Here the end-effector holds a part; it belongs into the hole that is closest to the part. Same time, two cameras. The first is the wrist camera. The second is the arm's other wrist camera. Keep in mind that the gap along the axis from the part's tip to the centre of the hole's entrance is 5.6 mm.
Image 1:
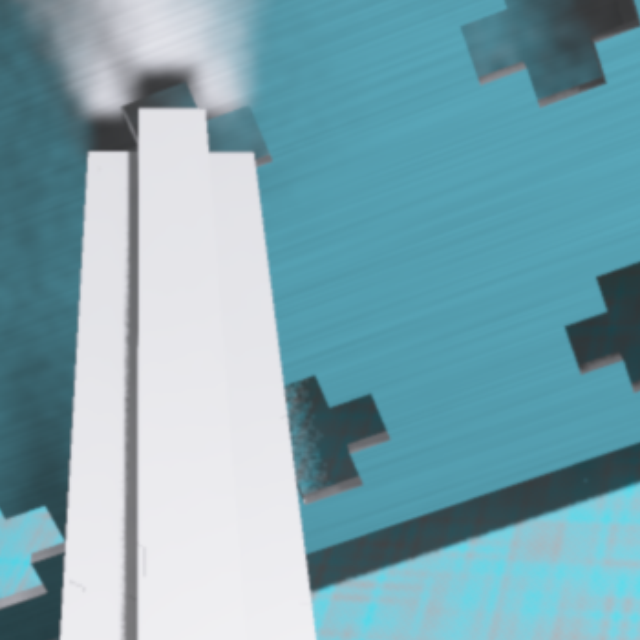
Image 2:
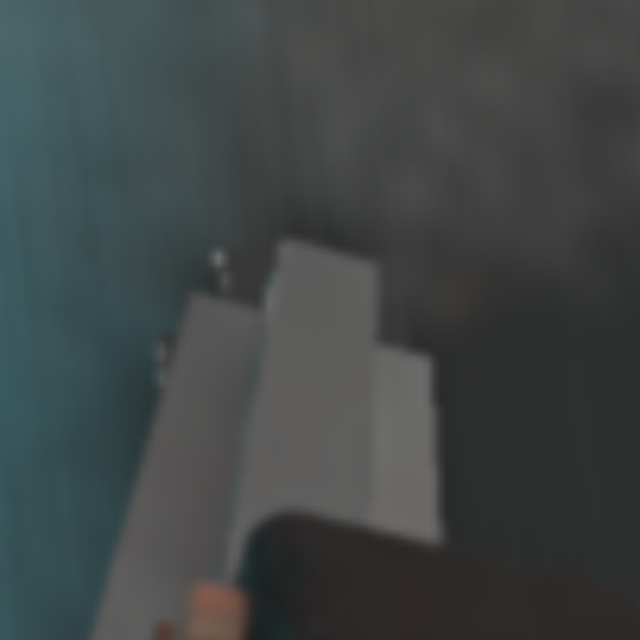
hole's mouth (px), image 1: x=183, y=161
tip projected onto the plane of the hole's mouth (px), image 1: x=168, y=157
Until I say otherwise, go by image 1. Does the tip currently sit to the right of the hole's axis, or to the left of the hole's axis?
left
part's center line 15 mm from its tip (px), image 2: x=291, y=435
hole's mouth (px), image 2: x=286, y=371
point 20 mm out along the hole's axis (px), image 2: x=281, y=465
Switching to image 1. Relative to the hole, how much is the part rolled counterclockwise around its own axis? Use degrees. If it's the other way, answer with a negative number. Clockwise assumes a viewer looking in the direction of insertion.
-22
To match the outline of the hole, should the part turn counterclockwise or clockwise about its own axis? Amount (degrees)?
22° counterclockwise
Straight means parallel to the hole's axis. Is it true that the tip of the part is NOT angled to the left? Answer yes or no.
yes
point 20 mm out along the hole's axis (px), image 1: x=194, y=247
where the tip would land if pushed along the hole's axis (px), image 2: x=299, y=350
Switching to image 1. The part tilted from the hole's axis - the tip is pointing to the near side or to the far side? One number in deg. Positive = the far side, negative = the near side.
-2
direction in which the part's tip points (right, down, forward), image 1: [-0.01, -0.44, 0.90]
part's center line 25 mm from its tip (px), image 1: x=174, y=301
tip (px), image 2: x=298, y=374
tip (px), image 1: x=170, y=180
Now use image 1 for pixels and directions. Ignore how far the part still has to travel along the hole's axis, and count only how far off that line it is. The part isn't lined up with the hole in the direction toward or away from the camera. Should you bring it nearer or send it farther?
Farther
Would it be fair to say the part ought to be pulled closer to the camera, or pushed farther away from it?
pushed
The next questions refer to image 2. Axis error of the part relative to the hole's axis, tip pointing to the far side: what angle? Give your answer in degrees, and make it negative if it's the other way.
2
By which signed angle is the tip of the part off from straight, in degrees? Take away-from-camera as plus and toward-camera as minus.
+2°
